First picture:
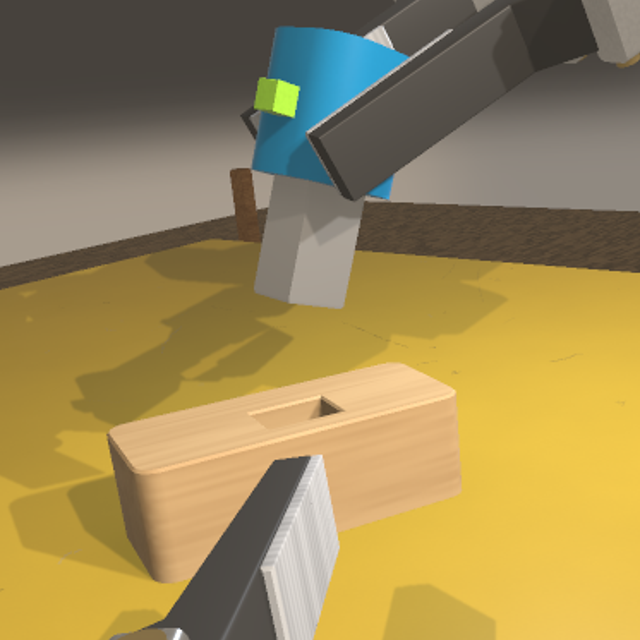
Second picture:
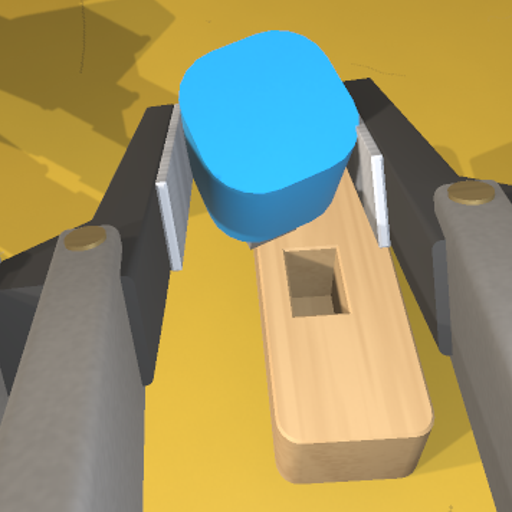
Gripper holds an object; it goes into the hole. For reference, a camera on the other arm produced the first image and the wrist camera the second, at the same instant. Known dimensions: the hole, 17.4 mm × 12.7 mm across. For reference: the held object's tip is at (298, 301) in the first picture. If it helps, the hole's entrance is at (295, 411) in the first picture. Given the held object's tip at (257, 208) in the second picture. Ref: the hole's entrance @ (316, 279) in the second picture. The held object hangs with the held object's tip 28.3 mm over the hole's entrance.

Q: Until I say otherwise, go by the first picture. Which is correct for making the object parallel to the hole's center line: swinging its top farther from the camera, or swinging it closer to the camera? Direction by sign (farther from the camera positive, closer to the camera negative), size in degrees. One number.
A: -8
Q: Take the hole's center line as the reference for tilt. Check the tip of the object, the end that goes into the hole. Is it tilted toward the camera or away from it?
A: Toward the camera
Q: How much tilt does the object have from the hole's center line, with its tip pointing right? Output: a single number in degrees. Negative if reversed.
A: -17
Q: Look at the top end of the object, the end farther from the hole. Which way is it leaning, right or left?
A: Right
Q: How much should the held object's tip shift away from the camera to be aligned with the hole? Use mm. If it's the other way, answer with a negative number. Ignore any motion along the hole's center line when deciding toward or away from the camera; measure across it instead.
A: 13
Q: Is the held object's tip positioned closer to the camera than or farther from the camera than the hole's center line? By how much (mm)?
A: Closer, 13 mm
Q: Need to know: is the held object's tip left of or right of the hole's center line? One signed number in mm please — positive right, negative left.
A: 3
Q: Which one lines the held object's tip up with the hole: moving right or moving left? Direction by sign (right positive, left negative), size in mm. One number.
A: -3
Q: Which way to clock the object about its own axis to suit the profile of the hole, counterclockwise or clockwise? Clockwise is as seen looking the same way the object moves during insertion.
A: Clockwise
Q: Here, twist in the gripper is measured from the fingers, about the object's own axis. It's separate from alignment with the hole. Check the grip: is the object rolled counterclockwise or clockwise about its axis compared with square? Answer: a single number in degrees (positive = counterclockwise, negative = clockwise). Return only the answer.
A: 18
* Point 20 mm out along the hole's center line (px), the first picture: (285, 326)
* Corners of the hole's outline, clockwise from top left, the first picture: (249, 413), (320, 396), (342, 410), (269, 429)
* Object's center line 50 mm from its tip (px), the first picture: (346, 47)
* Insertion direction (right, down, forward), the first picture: [0.07, 0.93, 0.35]
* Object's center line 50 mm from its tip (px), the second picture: (267, 107)
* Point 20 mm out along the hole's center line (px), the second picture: (319, 231)
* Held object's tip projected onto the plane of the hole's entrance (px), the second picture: (259, 278)
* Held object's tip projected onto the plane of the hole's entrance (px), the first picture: (314, 430)
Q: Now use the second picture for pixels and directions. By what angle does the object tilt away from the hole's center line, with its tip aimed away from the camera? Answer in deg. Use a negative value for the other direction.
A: 19
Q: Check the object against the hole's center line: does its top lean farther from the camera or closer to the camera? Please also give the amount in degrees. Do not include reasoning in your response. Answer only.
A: Closer, 19°
